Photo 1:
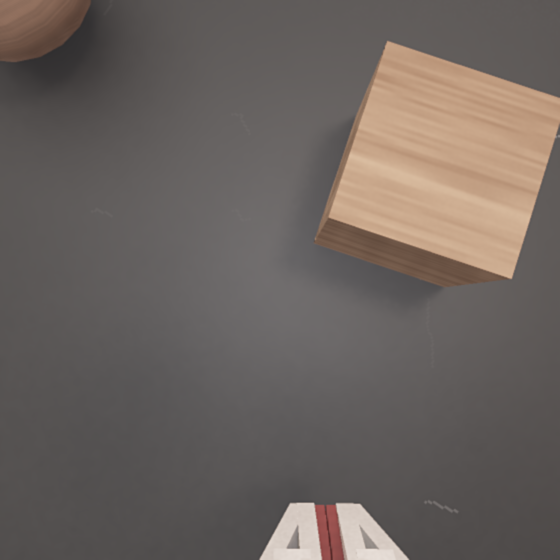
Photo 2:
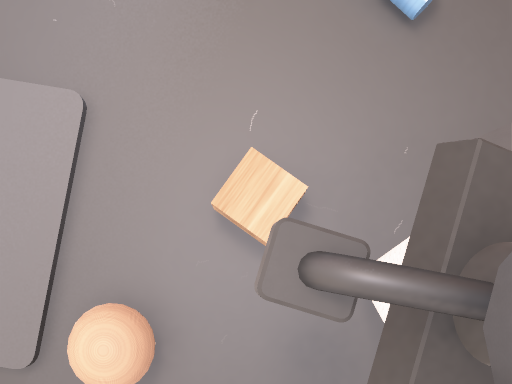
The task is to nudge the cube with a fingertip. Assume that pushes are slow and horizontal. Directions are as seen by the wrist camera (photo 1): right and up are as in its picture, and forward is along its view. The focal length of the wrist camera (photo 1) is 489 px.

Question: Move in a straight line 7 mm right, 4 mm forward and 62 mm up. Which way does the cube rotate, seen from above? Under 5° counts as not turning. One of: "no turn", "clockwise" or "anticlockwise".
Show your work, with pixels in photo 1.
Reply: The push goes from (324, 517) to (357, 205).
In photo 1, it goes mostly up.
The center of mass is at (420, 182). Projected to the push's height, it's at (436, 168).
The push's line passes left of the center of mass.
Pushing up, left of the center of mass, turns it clockwise.
Answer: clockwise

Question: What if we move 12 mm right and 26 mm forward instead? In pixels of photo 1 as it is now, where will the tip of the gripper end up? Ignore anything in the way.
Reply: (363, 466)
